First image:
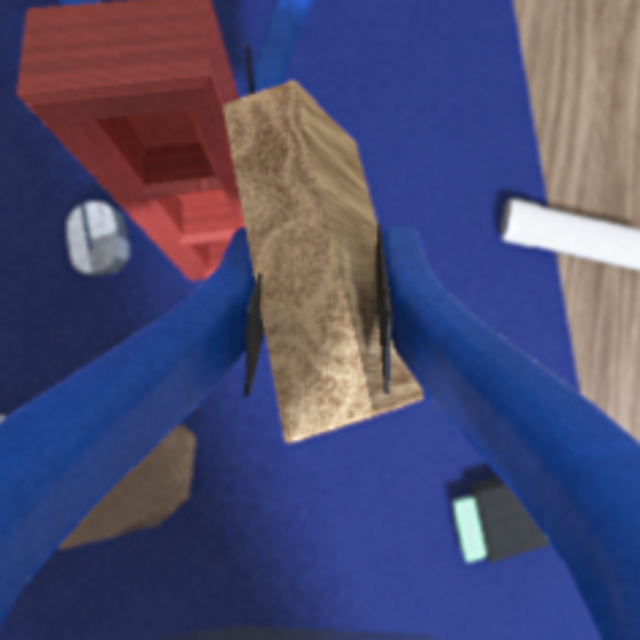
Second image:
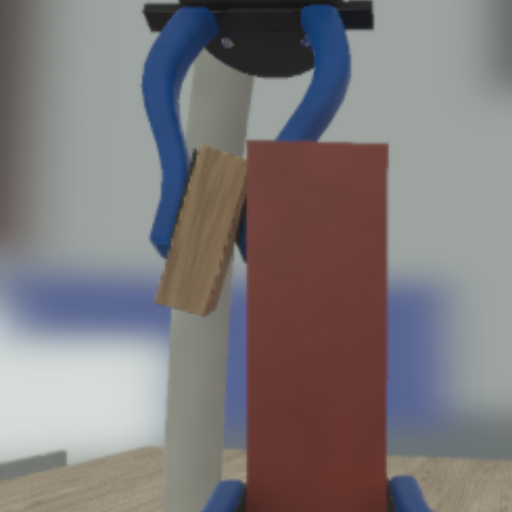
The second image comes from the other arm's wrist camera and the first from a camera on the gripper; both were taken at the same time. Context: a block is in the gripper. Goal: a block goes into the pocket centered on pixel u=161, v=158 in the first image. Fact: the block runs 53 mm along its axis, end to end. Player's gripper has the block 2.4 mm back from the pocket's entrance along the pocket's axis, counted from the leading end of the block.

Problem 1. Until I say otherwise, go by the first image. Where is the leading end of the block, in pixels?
(297, 125)

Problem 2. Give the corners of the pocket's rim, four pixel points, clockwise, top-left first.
(90, 124), (182, 114), (216, 184), (144, 193)

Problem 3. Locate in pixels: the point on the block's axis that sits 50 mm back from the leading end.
(360, 398)

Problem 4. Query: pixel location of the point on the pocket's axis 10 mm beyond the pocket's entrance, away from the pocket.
(160, 204)

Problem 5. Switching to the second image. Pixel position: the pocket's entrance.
(315, 296)

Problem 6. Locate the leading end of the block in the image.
(203, 230)

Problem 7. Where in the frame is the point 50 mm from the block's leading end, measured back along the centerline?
(213, 244)

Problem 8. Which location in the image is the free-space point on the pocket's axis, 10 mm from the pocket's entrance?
(316, 295)

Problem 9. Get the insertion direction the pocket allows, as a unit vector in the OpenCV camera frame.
[0.09, 0.02, -1.00]

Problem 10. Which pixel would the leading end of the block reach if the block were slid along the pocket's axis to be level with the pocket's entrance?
(201, 229)

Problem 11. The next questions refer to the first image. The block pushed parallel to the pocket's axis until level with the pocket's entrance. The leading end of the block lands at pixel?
(296, 114)

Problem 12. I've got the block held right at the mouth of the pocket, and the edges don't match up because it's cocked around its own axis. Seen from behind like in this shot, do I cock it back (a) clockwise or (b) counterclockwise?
a

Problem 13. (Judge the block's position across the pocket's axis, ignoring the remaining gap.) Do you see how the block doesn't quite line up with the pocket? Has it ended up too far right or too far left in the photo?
It's ended up too far right.

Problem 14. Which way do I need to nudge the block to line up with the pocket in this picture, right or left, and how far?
Left, 27.3 mm

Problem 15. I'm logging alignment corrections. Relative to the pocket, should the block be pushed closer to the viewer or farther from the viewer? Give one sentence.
It should be pushed farther from the viewer.

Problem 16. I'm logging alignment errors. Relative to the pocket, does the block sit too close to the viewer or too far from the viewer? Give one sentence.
It sits too close to the viewer.

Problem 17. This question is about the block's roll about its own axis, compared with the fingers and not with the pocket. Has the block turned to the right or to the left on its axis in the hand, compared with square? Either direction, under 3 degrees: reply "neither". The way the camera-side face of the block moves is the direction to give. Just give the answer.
Left

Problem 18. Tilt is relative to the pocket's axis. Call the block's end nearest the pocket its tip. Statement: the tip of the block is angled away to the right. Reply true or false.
false
